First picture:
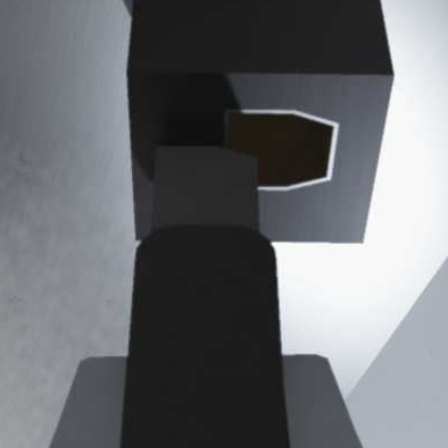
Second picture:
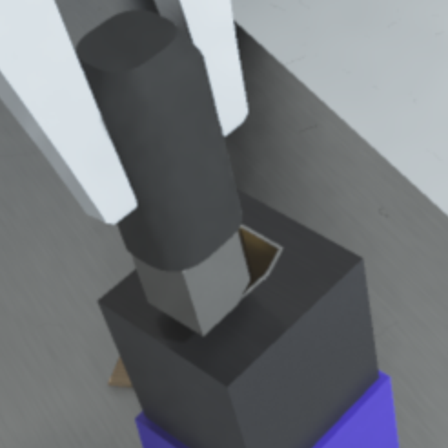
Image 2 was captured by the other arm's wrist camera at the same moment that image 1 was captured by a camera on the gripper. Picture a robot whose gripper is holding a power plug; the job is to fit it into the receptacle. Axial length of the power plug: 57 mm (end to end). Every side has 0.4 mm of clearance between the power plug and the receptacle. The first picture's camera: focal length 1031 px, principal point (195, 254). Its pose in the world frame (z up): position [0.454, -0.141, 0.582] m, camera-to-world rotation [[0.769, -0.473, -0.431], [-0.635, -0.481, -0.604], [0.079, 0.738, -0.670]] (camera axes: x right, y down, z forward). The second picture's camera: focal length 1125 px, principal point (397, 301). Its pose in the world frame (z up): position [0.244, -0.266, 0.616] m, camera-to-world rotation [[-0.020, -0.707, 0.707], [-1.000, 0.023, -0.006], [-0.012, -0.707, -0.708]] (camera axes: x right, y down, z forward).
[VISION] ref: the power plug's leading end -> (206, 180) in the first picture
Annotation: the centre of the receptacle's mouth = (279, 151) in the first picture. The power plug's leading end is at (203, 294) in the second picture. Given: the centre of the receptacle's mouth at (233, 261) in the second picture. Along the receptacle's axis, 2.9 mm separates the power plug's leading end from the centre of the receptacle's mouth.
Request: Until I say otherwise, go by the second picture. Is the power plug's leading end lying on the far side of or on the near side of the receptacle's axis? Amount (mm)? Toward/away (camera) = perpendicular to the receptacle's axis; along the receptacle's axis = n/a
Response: Near side, 9 mm
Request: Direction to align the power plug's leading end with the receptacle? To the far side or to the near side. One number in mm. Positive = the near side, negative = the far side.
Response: -9
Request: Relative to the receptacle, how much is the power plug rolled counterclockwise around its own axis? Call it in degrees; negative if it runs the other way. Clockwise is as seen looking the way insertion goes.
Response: 1
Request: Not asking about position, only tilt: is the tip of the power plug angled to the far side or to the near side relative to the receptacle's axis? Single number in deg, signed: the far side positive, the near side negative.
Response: 0
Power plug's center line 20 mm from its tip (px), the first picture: (205, 280)
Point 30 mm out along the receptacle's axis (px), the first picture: (288, 304)
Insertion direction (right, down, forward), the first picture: [0.01, -0.74, 0.67]
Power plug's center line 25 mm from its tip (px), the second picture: (174, 197)
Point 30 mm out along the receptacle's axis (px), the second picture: (202, 144)
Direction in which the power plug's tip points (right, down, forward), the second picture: [0.07, 0.65, 0.76]
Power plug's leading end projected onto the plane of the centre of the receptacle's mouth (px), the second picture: (206, 304)
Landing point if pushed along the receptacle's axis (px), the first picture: (207, 167)
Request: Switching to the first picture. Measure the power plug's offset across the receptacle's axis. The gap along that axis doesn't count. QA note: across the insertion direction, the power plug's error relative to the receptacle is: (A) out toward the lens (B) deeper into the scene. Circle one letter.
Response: B
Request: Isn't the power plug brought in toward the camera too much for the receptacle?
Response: No
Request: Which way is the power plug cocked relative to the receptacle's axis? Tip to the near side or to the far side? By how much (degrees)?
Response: 0°
